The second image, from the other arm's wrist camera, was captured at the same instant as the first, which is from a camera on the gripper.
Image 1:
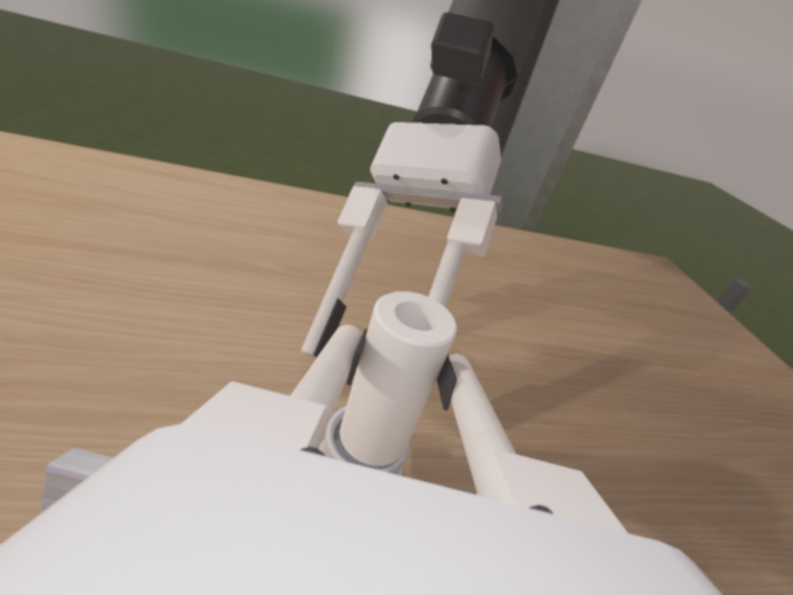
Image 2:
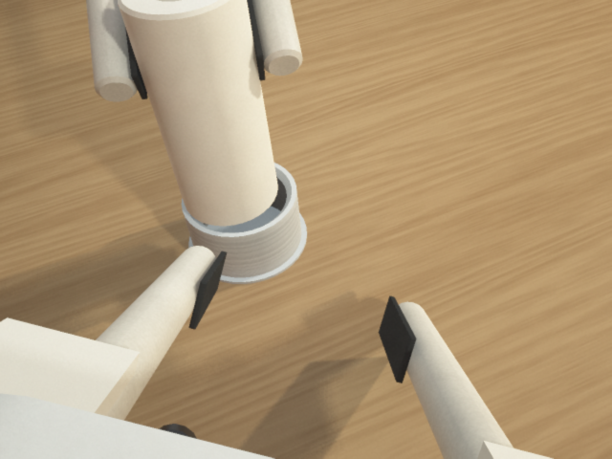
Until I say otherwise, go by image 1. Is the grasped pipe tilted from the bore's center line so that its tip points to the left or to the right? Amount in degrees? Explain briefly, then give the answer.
Tip at (374, 435)
50 mm back along its center line: (400, 362)
If it were straight, that would be at (398, 362)
The difference has a component of 1.8 px to the right
At about 2.35 px/mm, that's 1.8 / 2.35 = 0.8 mm
Its rear end leans asin(0.8 / 50) = 1° that way, so its tip points to the left
Final answer: 1° left

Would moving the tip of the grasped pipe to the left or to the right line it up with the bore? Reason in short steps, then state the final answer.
Tip at (374, 435), bore at (368, 435)
Gap along the axis ≈ 1.9 mm
Pushed straight in, it lands at (373, 437)
Its miss has a component of 5.4 px to the right
Scale that way ≈ 2.03 px/mm
Offset = 5.4 / 2.03 = 2.7 mm
Final answer: left

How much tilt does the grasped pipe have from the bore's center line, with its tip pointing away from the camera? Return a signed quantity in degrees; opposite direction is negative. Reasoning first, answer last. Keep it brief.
Tip at (374, 435)
50 mm back along its center line: (400, 362)
If it were straight, that would be at (398, 362)
The difference has a component of 1.1 px further from the camera
At about 1.59 px/mm, that's 1.1 / 1.59 = 0.7 mm
Its rear end leans asin(0.7 / 50) = 1° that way, so its tip points nearer to the camera
Final answer: -1

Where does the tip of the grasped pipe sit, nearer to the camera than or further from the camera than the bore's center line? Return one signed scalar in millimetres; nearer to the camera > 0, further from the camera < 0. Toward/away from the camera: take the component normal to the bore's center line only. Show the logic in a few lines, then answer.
Image 1: tip at (374, 435), bore at (368, 435)
Image 2: tip at (230, 191), bore at (239, 194)
Let g be the gap along the axis, d the offset away from image 1's camera, and s the offset to the right in image 1
s ≈ 2.7 mm
In image 1 it looks 1.1 mm out along the axis: 0.62 g + 0.79 d - 0.01 s = 1.1
In image 2 it looks 1.7 mm out along the axis: 0.75 g - 0.66 d + 0.08 s = 1.7
Solving: g = 1.9 mm, d = -0.1 mm
Final answer: +0.1
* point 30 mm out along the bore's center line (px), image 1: (381, 395)
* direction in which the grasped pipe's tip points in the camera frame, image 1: [-0.26, 0.79, 0.56]
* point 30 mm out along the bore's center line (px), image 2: (224, 126)
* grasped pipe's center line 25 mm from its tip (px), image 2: (217, 135)
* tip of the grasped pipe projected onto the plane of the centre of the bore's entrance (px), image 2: (231, 195)

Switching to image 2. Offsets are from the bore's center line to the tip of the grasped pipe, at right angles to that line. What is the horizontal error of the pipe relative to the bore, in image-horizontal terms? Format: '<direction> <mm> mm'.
left 2.6 mm
